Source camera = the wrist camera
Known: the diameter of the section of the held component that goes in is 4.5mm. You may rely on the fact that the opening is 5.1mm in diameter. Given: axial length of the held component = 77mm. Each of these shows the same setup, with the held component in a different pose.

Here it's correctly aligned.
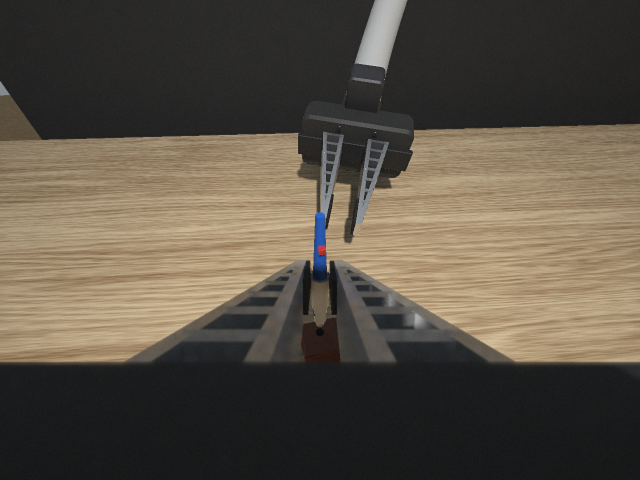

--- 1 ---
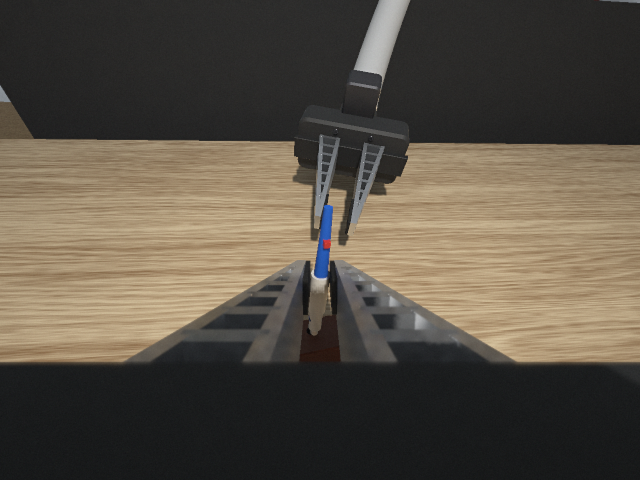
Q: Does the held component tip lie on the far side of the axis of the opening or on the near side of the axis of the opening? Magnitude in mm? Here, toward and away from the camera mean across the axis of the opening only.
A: near side, 2.6 mm
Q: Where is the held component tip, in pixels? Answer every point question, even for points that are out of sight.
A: (314, 332)
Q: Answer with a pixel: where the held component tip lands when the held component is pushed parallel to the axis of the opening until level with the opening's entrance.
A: (314, 334)
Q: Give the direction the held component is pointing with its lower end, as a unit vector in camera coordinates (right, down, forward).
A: [-0.09, 0.83, 0.55]

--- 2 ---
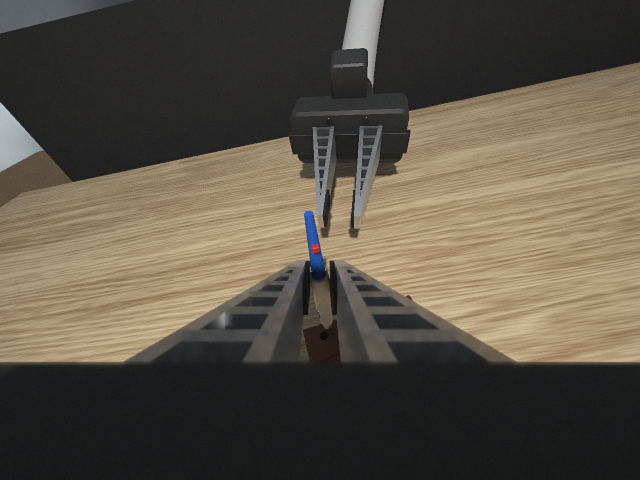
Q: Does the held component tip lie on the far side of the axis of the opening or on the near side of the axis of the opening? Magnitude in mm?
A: far side, 3.3 mm
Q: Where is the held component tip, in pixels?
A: (327, 325)
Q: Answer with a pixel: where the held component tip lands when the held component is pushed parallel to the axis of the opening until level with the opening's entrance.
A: (328, 328)
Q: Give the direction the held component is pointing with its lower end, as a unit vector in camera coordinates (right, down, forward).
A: [0.11, 0.76, 0.64]

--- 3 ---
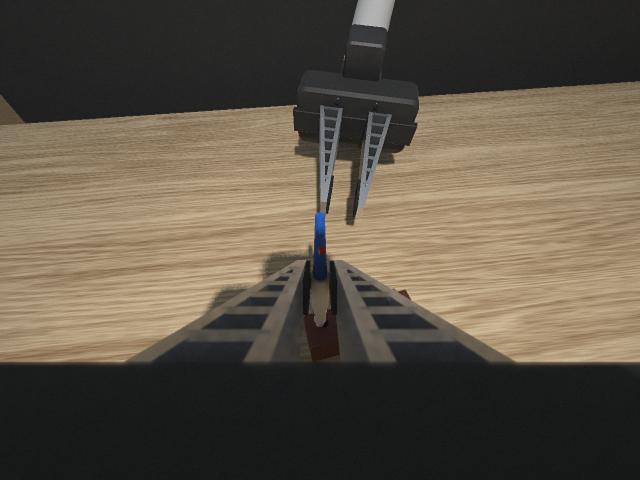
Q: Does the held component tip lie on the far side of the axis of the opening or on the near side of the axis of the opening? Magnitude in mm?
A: near side, 1.6 mm
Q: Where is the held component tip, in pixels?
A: (319, 323)
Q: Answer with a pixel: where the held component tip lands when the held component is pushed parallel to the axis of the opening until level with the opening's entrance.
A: (320, 326)
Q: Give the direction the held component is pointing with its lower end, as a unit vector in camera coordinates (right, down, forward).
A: [0.00, 0.75, 0.67]
